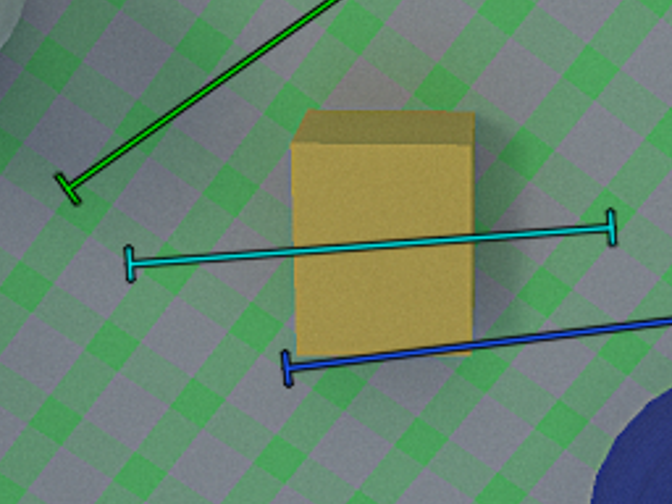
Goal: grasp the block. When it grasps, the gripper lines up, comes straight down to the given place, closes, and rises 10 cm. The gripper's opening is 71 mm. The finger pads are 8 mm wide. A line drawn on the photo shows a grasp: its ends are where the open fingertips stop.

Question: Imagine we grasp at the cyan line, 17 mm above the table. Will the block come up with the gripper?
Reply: Yes
